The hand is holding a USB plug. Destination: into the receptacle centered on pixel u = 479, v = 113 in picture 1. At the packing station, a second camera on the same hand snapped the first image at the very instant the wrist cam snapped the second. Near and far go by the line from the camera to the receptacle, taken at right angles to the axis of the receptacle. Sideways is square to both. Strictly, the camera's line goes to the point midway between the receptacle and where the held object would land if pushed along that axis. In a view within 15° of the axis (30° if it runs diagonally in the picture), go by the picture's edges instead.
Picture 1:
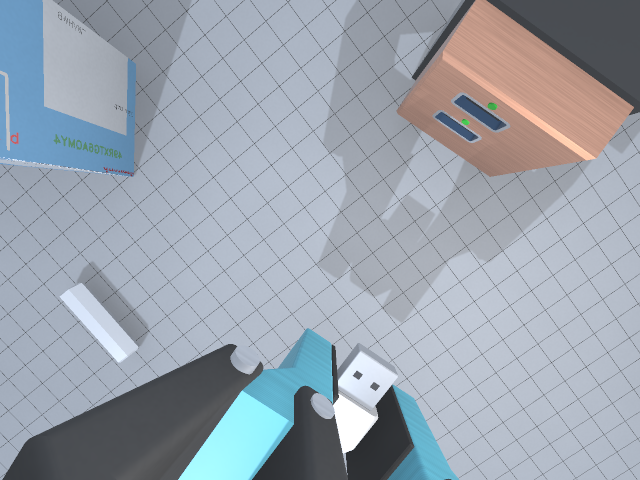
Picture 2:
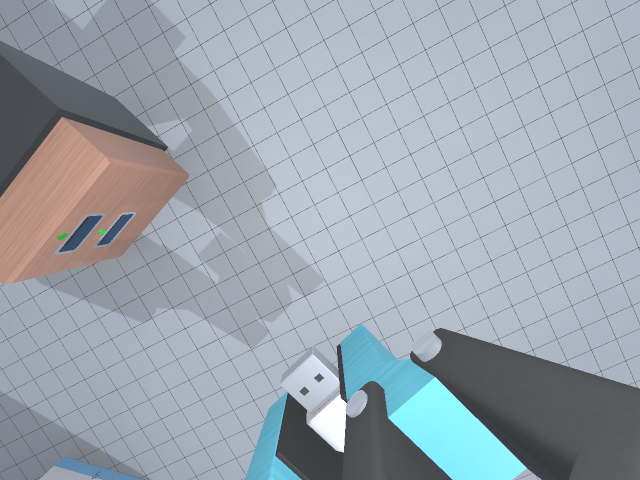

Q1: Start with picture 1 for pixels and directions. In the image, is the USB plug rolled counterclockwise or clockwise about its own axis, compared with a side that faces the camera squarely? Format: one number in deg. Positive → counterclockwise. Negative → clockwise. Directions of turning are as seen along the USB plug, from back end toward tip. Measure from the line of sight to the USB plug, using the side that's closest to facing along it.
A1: -26
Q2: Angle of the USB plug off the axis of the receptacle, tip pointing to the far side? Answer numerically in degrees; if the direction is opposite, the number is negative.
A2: 0
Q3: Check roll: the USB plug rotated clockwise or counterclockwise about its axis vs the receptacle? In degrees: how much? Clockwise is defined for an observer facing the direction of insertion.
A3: 0°
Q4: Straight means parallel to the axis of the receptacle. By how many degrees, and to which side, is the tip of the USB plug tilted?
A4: 2° to the right
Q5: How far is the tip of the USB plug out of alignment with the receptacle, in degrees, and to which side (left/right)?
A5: 2 degrees, right
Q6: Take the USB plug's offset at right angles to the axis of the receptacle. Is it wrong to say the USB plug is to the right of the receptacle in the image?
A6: No
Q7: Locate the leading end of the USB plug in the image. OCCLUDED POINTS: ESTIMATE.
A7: (378, 358)
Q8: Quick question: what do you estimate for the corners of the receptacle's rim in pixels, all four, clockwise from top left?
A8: (453, 102), (463, 94), (507, 125), (494, 130)
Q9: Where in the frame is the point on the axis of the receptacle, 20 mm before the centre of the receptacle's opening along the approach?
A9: (431, 184)
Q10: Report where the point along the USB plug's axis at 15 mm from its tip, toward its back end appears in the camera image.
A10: (344, 402)
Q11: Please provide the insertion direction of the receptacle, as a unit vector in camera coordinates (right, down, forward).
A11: [0.54, -0.83, -0.10]
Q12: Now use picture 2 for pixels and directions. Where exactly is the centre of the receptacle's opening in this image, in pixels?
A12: (81, 233)
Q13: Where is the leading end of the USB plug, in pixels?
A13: (296, 364)
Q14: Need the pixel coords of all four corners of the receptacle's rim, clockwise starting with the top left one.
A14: (87, 216), (103, 215), (75, 249), (57, 252)
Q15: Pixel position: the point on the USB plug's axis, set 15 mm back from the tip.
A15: (337, 402)
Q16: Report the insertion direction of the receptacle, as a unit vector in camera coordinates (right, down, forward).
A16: [-0.73, -0.68, -0.06]
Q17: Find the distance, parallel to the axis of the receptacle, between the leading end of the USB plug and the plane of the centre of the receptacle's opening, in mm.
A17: 64 mm
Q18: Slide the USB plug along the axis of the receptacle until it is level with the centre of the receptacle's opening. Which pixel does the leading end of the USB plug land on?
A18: (107, 194)
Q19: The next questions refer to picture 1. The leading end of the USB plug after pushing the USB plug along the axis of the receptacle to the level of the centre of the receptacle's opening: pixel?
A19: (530, 143)
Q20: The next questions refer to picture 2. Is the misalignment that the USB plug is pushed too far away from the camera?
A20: No
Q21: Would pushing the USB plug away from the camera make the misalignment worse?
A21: No
